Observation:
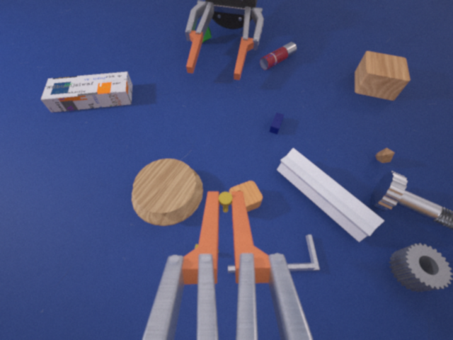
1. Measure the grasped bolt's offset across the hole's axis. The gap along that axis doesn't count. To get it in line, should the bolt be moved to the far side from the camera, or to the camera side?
To the far side from the camera, 35.6 mm.
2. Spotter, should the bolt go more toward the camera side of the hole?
No
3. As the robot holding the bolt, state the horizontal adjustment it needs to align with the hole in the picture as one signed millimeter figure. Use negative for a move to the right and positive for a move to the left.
-10.0 mm
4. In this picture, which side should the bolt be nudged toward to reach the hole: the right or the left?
It should be nudged toward the right.
